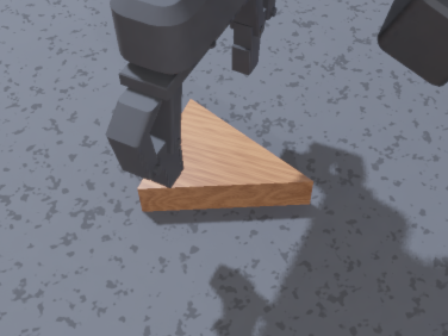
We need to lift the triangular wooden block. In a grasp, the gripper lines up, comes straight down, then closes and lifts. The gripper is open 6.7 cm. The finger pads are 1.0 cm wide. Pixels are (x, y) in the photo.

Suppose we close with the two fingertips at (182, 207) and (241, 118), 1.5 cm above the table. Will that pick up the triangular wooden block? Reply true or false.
true
